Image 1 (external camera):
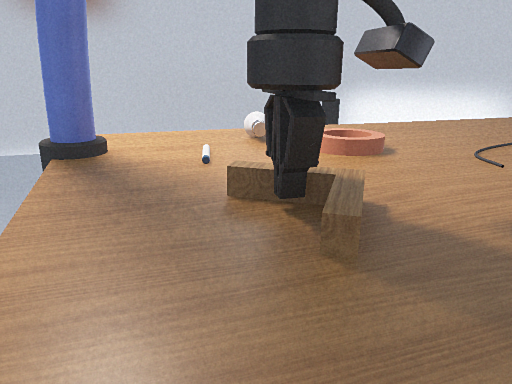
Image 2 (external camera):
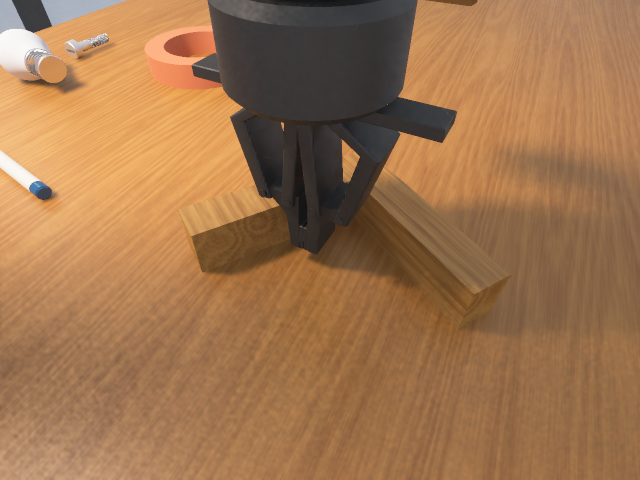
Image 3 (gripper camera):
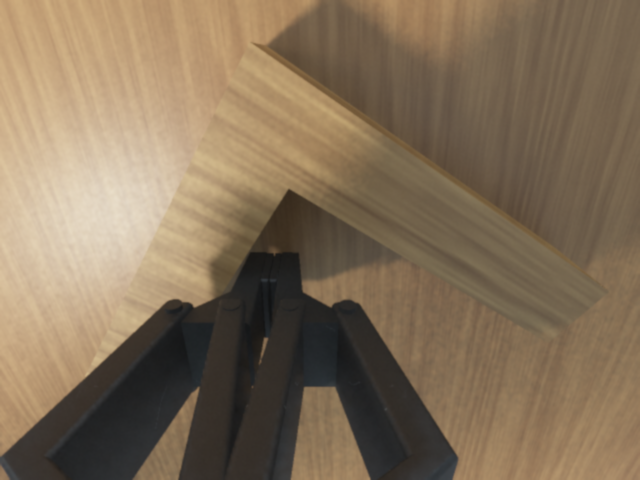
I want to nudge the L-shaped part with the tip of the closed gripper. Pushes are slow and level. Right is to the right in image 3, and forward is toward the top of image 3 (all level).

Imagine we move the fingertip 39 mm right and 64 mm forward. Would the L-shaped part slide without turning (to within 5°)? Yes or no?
Yes

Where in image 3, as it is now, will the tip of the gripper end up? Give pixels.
(400, 87)

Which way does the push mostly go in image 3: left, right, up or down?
up

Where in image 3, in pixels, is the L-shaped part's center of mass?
(306, 237)

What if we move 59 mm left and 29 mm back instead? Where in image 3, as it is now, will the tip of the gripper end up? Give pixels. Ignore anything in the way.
(131, 342)
